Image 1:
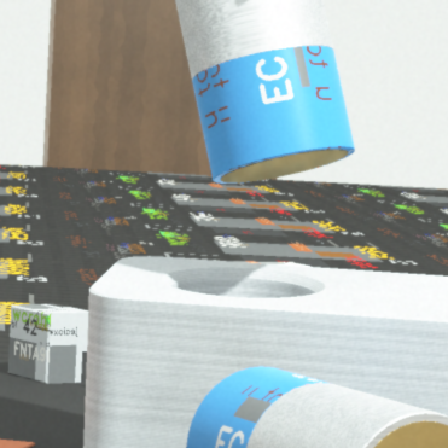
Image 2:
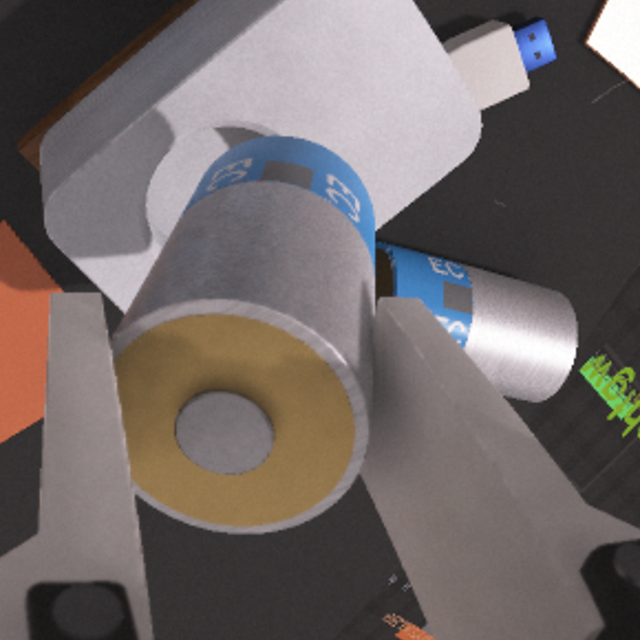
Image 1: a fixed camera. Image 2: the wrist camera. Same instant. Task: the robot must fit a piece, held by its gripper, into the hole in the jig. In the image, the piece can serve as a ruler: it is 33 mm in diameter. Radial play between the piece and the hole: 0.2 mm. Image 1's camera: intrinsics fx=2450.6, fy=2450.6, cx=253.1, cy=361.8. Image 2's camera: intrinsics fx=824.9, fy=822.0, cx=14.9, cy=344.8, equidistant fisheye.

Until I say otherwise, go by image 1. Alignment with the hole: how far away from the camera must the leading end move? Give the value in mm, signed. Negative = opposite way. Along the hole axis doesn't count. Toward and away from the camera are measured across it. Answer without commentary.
-2.4

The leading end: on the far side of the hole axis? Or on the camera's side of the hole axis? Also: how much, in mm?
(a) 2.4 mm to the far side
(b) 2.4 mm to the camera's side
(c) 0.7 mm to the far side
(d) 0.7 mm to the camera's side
a

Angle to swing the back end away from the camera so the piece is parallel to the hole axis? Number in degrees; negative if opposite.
-16.3

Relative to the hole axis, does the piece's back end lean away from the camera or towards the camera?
away

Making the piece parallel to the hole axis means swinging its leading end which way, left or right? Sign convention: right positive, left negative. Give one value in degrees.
-14.8

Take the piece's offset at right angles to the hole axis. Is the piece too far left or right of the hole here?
right

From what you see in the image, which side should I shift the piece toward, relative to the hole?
The left

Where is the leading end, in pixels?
(284, 166)

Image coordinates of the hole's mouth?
(243, 282)

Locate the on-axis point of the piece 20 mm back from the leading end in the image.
(266, 81)

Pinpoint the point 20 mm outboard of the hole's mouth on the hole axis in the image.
(247, 195)

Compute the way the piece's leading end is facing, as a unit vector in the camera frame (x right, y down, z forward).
[0.21, 0.98, -0.07]

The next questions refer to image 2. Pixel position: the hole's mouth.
(226, 206)

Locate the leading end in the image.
(282, 224)

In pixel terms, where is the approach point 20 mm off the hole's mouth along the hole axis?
(250, 247)

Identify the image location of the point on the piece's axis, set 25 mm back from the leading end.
(266, 288)

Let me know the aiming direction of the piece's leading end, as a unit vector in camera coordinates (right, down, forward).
[0.38, -0.50, 0.78]

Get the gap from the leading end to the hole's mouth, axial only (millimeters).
26.7

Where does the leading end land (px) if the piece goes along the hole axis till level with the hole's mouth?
(246, 172)

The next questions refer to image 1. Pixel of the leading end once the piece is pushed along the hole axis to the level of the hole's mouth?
(278, 282)

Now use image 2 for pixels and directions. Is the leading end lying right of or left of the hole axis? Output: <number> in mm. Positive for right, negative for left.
3.3
